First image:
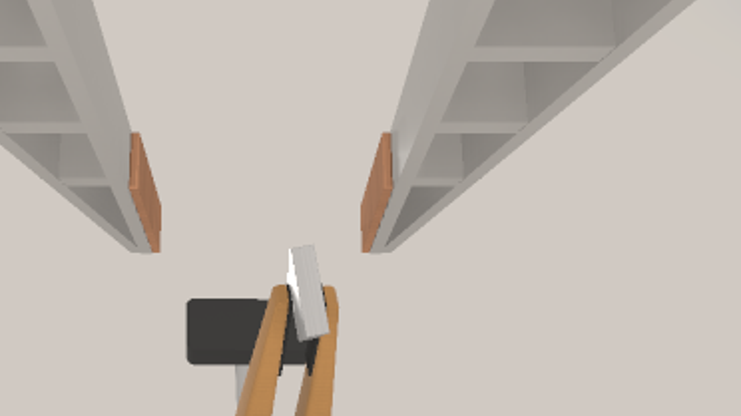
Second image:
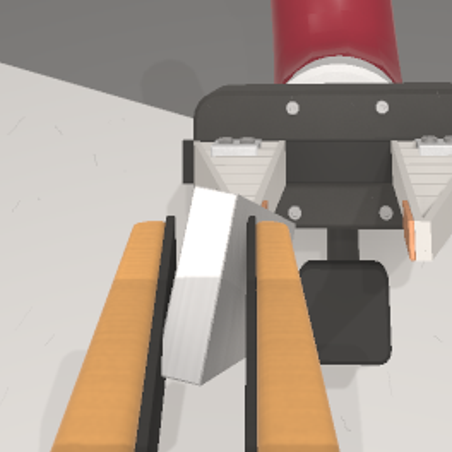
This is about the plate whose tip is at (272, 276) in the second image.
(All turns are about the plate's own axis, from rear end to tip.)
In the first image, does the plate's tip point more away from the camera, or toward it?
Toward
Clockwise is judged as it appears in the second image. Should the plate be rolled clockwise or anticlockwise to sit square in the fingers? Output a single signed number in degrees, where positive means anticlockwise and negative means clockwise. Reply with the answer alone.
11
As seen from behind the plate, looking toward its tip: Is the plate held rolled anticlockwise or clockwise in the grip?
Clockwise
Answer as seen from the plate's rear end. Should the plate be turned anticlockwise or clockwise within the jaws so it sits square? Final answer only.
Anticlockwise
